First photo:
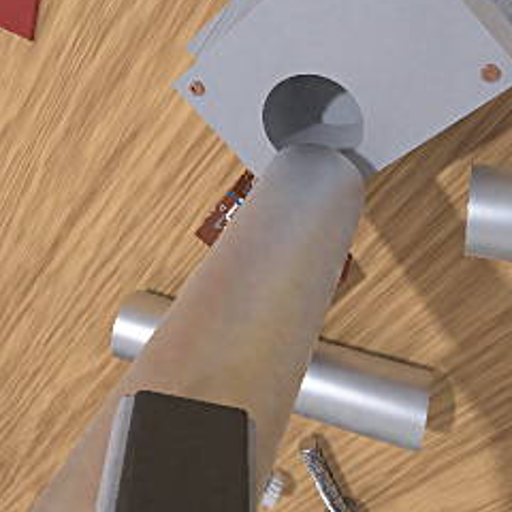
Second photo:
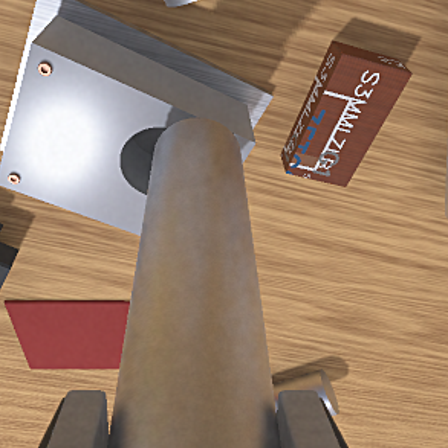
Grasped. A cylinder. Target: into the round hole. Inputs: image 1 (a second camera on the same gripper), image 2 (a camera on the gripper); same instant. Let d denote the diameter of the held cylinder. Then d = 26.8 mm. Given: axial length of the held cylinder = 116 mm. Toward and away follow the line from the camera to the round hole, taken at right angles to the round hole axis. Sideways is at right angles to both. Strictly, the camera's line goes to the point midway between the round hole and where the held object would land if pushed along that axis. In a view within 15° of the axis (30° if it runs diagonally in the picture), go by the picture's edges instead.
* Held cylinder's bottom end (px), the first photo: (314, 189)
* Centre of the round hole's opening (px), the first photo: (311, 123)
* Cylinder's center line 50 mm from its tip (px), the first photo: (246, 321)
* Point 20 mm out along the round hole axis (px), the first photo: (290, 159)
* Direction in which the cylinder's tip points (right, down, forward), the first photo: [0.33, -0.38, 0.86]
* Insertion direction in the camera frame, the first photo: [0.33, -0.40, 0.86]
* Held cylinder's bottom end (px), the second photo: (197, 157)
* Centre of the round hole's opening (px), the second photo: (160, 164)
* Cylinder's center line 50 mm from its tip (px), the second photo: (195, 275)
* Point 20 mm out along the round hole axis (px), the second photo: (156, 198)
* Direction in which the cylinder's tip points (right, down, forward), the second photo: [0.03, -0.63, 0.77]
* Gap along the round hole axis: 9 mm
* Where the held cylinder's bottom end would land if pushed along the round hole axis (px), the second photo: (197, 142)
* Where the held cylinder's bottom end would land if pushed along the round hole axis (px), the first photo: (322, 171)
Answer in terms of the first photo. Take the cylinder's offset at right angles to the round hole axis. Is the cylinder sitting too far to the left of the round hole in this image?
No
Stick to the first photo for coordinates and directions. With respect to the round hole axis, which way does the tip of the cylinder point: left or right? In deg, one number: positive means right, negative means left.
1
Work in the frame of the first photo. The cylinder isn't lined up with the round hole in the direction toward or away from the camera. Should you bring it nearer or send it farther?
Nearer
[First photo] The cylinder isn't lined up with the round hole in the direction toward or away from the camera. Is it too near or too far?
Too far
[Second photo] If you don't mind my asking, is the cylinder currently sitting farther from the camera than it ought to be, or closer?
closer
